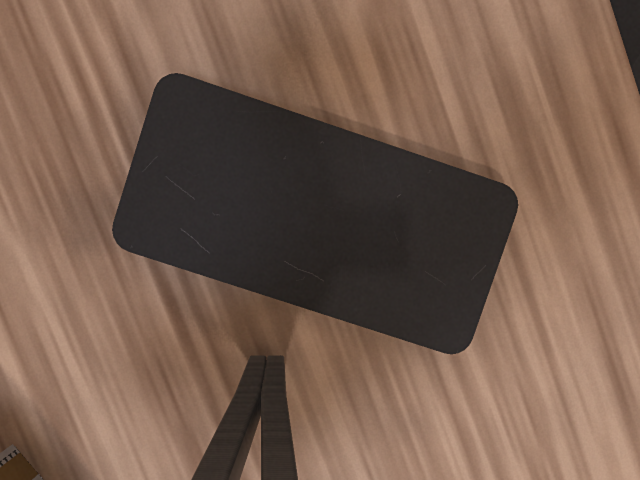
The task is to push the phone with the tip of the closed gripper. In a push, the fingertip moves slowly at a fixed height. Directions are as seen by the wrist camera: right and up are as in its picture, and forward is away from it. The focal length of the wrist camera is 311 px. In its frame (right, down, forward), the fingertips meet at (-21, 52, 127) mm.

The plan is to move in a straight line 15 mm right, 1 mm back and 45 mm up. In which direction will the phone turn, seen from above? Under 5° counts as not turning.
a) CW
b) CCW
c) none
c
